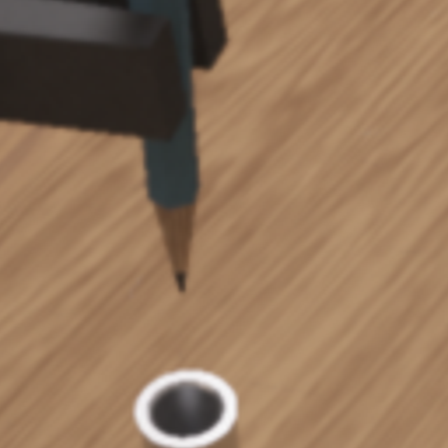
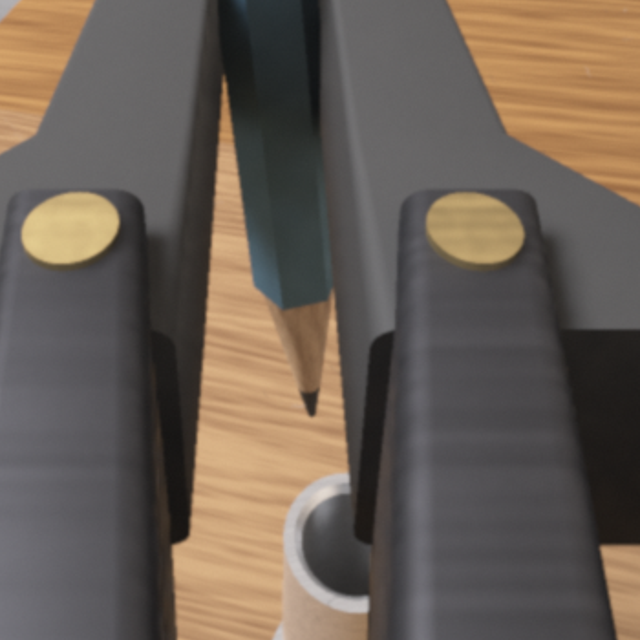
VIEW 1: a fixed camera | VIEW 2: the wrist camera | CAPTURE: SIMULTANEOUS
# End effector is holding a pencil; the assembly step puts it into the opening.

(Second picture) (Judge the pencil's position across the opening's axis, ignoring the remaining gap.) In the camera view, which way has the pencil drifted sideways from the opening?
To the left
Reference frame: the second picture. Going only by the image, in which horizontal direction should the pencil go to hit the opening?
Rightward
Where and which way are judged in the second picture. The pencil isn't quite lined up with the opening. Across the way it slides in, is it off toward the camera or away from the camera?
toward
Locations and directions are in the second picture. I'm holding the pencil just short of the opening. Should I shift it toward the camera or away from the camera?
I should shift it away from the camera.
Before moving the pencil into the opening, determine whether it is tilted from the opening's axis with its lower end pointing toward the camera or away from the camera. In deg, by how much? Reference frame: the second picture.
away, 1°
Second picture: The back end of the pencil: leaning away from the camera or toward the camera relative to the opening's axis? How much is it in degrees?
toward, 1°
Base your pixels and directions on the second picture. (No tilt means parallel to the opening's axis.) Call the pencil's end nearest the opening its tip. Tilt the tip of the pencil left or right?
Left
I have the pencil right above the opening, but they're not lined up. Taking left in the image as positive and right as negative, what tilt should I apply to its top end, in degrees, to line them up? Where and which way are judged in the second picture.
-5°
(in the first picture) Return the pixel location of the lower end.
x=181, y=291
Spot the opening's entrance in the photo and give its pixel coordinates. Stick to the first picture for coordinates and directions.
x=186, y=409
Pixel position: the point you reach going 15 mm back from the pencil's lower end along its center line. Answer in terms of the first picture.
x=176, y=221
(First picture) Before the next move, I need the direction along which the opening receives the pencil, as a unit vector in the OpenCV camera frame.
[0.04, 0.56, 0.83]
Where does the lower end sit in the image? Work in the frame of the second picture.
x=311, y=413
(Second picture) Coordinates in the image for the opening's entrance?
x=352, y=538
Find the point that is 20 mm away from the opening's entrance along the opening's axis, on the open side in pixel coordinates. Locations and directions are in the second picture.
x=359, y=430
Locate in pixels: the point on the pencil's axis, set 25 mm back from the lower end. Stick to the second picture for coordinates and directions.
x=293, y=246
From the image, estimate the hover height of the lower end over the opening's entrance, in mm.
24 mm
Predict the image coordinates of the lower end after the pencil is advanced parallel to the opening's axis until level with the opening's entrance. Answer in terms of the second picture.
x=307, y=544
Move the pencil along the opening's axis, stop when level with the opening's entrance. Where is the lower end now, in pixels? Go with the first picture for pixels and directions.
x=194, y=385
